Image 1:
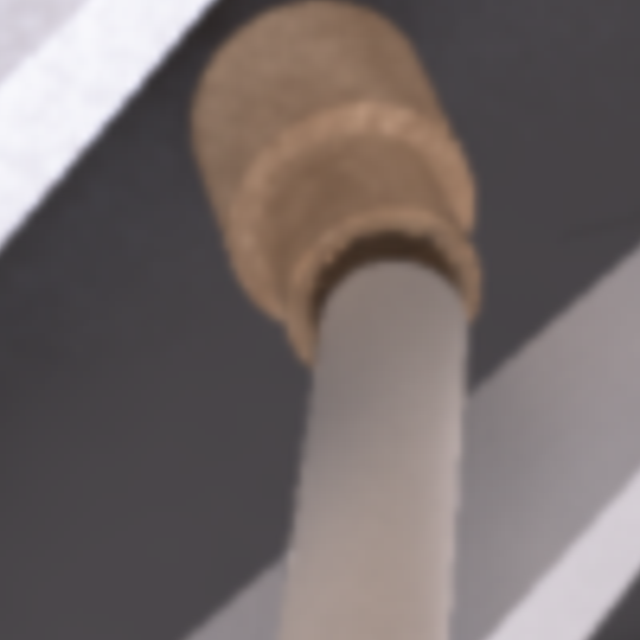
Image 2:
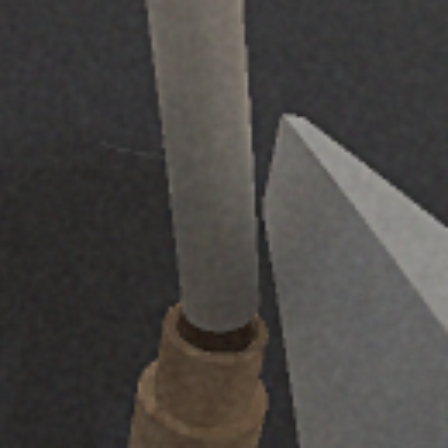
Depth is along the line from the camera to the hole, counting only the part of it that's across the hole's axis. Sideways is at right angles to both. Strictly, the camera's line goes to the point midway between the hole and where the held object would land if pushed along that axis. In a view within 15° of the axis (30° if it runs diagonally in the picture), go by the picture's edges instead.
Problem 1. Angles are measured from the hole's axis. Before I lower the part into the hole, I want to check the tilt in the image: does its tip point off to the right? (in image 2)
Yes
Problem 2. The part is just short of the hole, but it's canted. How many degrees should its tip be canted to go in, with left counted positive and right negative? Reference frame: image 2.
+10°
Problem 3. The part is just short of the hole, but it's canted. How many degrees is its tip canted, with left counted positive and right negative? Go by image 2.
-10°
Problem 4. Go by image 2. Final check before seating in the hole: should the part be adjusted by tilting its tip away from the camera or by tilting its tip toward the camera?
It should be adjusted by tilting its tip 10° toward the camera.
